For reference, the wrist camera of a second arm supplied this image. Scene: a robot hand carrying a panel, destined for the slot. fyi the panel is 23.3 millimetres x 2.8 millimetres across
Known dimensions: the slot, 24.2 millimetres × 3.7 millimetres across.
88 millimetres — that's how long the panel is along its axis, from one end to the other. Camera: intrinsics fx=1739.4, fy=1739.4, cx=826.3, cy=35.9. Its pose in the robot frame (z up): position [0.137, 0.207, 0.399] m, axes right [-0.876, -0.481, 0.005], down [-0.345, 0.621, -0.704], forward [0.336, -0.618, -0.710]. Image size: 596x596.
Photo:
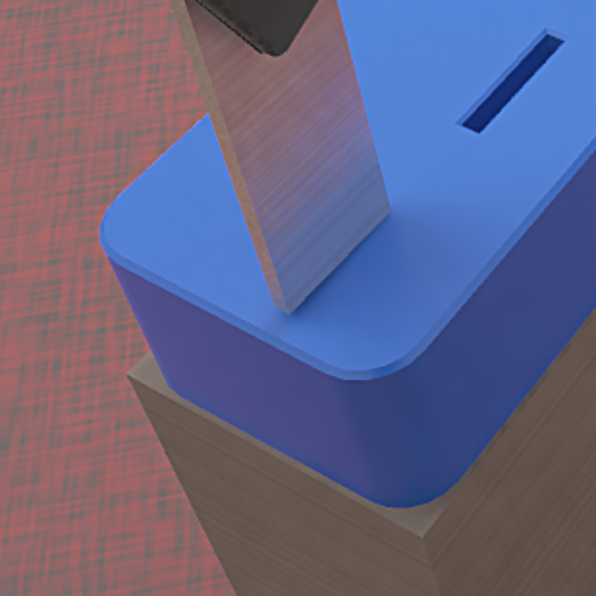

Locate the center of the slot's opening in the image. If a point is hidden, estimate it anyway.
x=513, y=79
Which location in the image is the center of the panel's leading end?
x=334, y=258
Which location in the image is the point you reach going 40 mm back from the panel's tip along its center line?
x=276, y=64
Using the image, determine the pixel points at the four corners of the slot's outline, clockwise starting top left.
x=546, y=30, x=564, y=38, x=478, y=131, x=460, y=122
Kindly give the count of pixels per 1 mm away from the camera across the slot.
4.3
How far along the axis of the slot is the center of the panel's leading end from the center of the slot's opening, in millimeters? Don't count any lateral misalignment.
0.7 mm
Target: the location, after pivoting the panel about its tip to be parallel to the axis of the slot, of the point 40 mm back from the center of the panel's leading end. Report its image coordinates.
x=276, y=76
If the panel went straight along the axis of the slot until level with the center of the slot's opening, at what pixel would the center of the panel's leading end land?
x=335, y=261
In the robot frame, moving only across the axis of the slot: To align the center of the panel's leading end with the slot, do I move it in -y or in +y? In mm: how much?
-y, 43.9 mm
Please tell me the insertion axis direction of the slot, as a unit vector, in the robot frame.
[0.00, 0.00, -1.00]
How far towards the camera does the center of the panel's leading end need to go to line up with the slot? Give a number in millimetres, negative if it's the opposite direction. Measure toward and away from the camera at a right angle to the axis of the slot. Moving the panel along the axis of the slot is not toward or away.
-28.6
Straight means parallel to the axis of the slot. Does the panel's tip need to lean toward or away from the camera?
It needs to lean away from the camera.
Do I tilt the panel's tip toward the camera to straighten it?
No.
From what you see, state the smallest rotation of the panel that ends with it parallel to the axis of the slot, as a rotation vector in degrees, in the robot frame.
[-3, -2, 0]
